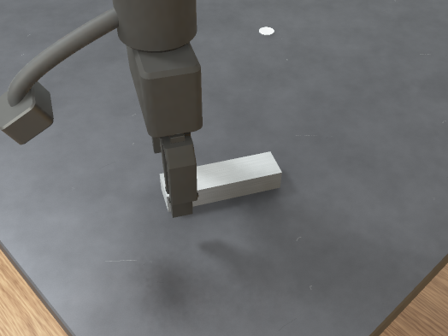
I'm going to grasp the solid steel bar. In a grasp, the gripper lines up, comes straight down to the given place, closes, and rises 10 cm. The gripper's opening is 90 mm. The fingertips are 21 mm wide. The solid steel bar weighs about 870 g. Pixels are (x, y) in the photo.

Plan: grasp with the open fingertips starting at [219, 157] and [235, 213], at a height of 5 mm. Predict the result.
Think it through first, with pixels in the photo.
Way in: clear.
The fingers overlap it by 19 mm from their tips.
Width at the pads: 38 mm
Once gripped, the pads press on it about 5° from head-on.
Weight: about 870 g
Center of mass: [220, 180], 7 mm horizontally from the middle of where it's gripped
The pads can hold that.
Answer: It's held firmly, and lifts cleanly.
